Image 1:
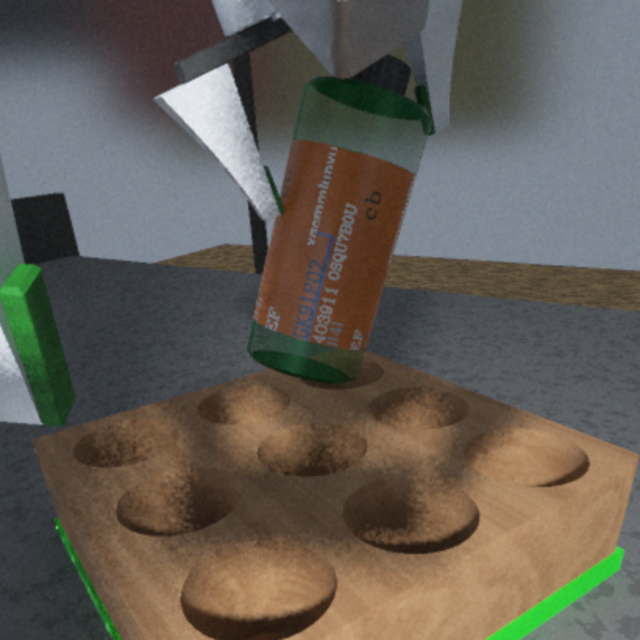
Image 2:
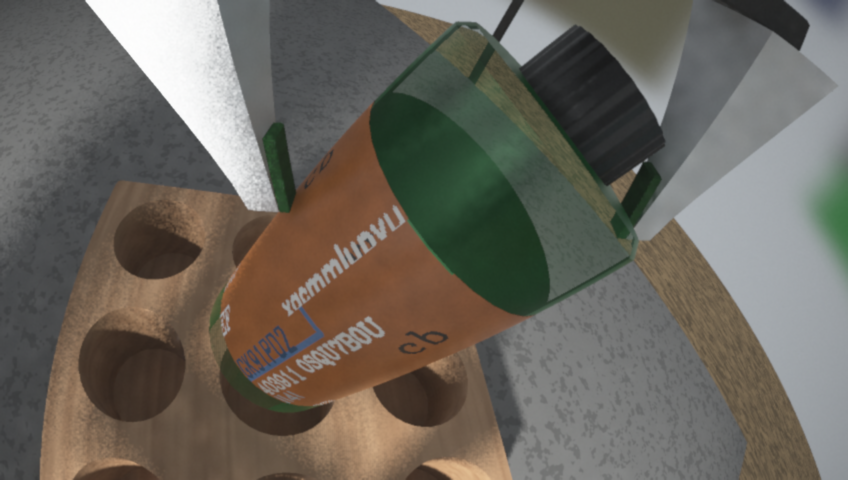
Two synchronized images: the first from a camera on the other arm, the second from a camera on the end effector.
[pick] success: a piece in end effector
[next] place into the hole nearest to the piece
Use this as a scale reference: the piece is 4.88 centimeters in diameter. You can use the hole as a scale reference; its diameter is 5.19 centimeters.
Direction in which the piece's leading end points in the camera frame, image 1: [-0.25, 0.90, 0.36]
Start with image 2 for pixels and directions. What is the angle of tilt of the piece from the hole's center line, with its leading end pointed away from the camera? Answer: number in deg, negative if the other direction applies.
-0.5
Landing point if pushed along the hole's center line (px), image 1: x=307, y=449
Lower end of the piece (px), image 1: x=301, y=366
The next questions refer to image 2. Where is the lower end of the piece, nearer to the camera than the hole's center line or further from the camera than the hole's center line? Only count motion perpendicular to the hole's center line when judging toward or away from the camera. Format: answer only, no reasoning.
Nearer
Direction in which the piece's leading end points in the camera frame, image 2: [-0.69, 0.51, 0.51]
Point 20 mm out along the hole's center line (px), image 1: x=309, y=408
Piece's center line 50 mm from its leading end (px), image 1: x=331, y=246
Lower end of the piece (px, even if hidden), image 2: x=278, y=339
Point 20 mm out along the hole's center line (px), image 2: x=282, y=360
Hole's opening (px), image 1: x=312, y=447
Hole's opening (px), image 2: x=279, y=376
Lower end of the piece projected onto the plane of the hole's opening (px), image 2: x=272, y=377
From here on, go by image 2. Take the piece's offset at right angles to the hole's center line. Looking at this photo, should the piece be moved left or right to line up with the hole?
It should be moved right.
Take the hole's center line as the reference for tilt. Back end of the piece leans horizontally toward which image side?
Right
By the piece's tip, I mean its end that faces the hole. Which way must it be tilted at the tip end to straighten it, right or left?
right
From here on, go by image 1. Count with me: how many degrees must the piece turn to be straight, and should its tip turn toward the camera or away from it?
8.0 degrees, away from the camera.
